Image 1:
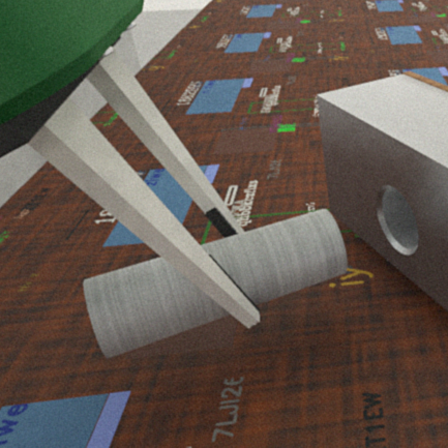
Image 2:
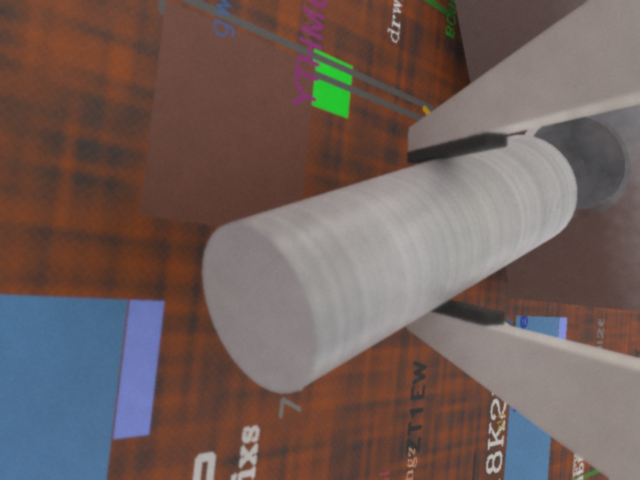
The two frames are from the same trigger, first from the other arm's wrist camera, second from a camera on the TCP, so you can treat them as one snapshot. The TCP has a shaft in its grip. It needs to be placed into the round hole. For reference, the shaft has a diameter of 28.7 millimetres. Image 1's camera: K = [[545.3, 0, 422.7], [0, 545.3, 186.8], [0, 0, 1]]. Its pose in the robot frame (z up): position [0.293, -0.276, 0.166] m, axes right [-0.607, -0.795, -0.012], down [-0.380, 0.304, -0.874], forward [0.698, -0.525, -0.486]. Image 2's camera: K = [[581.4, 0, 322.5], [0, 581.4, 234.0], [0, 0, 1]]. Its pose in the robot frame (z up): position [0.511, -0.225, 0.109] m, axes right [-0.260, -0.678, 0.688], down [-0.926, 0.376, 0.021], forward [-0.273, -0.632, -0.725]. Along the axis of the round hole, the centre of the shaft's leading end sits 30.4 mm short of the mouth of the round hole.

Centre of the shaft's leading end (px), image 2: (521, 190)
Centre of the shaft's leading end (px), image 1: (333, 241)
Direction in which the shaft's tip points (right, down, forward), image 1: [0.86, -0.26, 0.44]
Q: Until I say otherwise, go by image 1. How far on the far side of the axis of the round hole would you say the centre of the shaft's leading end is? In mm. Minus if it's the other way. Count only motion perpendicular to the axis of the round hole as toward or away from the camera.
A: 2.1
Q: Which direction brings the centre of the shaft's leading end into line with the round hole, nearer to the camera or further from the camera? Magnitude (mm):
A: Nearer, 2.1 mm
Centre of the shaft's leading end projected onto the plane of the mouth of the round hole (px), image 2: (569, 156)
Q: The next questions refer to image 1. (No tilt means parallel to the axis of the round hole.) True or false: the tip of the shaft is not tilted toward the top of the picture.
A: True
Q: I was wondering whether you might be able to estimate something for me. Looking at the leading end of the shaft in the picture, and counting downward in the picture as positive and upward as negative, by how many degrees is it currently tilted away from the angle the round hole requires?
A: +3.8°
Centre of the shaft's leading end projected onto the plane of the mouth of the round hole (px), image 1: (392, 217)
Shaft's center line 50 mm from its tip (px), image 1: (210, 281)
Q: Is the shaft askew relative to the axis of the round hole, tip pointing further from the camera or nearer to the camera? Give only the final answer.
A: Nearer
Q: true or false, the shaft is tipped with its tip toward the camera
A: true
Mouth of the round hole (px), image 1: (396, 220)
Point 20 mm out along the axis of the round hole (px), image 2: (540, 187)
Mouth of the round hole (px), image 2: (570, 165)
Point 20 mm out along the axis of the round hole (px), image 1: (357, 236)
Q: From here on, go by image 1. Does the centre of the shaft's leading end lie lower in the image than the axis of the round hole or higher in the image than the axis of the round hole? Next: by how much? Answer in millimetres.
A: Higher, 1.9 mm
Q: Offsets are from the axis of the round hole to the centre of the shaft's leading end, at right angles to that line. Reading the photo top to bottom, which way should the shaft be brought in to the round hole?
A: Toward the bottom
